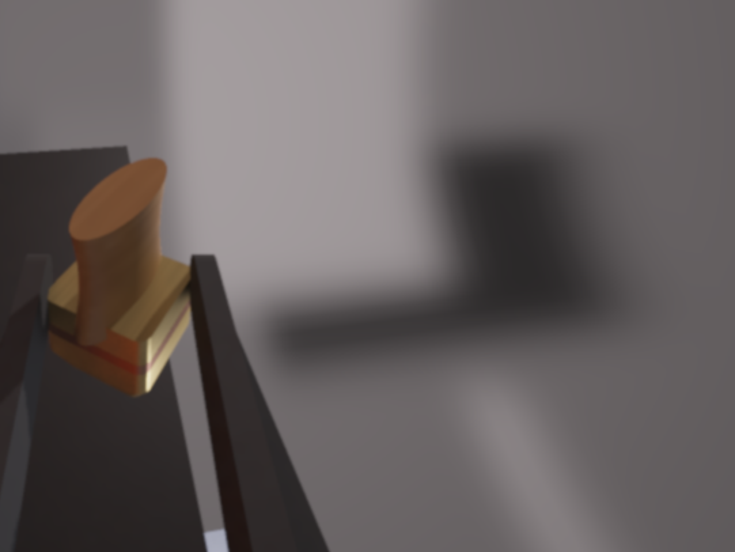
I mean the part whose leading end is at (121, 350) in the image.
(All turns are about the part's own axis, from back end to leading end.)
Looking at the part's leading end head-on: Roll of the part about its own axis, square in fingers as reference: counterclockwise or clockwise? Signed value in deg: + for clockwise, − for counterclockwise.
-30
